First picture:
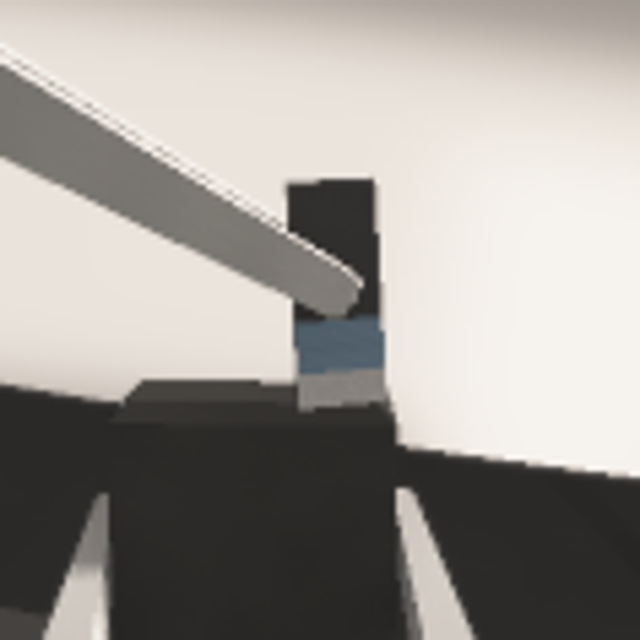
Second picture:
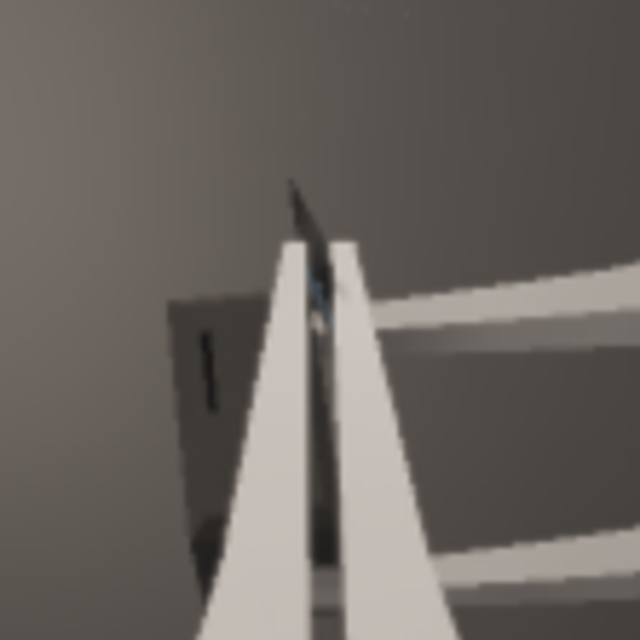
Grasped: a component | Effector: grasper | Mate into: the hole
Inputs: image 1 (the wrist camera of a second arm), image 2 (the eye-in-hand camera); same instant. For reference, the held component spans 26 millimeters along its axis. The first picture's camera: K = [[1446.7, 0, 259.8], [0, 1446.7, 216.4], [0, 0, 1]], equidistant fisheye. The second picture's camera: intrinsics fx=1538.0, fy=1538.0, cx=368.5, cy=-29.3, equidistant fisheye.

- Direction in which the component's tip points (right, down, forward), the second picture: [0.03, 0.63, 0.77]
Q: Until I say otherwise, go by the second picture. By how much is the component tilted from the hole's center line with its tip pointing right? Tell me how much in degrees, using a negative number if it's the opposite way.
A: +3
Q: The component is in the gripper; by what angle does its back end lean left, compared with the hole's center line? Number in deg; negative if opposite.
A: +3
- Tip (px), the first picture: (342, 405)
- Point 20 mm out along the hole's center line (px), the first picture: (295, 227)
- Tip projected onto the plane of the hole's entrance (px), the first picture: (342, 408)
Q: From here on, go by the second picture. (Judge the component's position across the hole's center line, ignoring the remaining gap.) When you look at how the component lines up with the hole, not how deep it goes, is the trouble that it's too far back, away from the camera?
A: Yes
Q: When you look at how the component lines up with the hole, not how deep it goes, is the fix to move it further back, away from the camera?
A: No
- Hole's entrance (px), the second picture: (209, 370)
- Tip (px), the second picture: (322, 317)
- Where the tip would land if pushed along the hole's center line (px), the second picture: (322, 319)
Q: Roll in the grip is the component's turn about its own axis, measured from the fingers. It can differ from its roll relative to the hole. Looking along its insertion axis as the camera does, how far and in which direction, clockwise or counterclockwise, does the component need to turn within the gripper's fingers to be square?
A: It needs to turn 24° clockwise in the fingers.
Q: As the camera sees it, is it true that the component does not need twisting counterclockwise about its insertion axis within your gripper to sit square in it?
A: Yes
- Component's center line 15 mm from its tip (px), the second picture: (315, 262)
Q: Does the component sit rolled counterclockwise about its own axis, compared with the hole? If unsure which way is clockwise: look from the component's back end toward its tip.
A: Yes
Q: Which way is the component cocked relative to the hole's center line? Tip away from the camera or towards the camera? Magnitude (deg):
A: 3° away
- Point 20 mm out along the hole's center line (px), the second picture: (198, 289)
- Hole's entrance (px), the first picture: (296, 384)
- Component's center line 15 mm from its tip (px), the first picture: (336, 276)
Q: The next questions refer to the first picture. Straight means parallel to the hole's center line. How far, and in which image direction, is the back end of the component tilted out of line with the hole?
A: 3° to the left
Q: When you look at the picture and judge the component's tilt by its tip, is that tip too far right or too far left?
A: The tip is too far right.
